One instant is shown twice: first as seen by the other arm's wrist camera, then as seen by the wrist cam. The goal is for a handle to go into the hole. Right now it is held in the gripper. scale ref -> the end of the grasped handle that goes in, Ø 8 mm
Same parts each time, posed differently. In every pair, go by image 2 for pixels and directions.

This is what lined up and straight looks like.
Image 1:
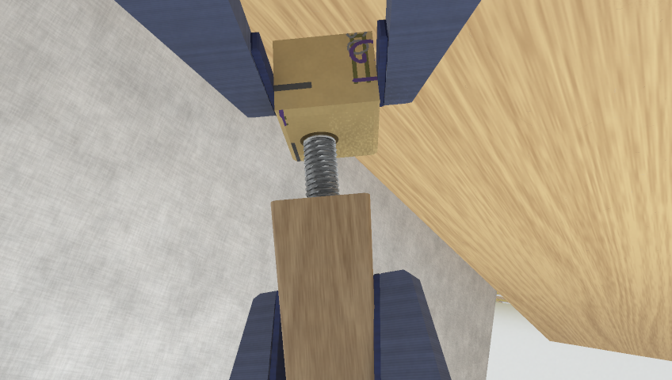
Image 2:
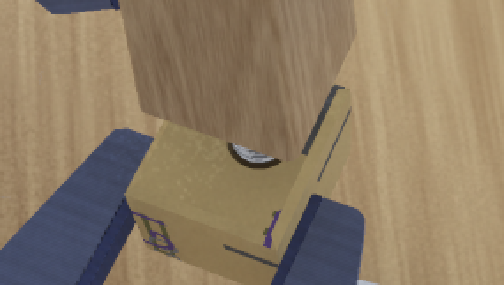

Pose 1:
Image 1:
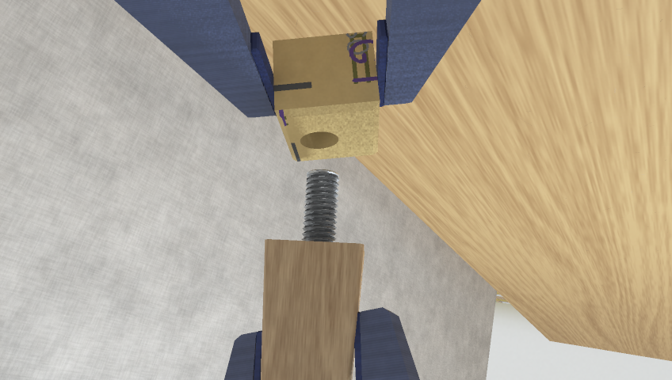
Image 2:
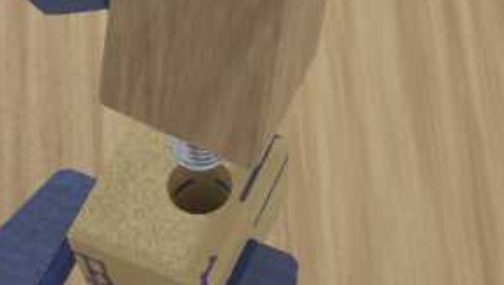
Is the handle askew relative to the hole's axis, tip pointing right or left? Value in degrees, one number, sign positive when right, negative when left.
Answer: -9
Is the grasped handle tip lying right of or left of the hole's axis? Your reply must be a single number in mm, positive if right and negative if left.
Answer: 0.7
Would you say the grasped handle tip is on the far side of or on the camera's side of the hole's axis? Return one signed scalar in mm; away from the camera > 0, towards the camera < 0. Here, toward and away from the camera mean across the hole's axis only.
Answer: 1.6
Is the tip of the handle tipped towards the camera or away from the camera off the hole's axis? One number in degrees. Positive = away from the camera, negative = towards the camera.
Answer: 0
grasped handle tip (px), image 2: [198, 147]
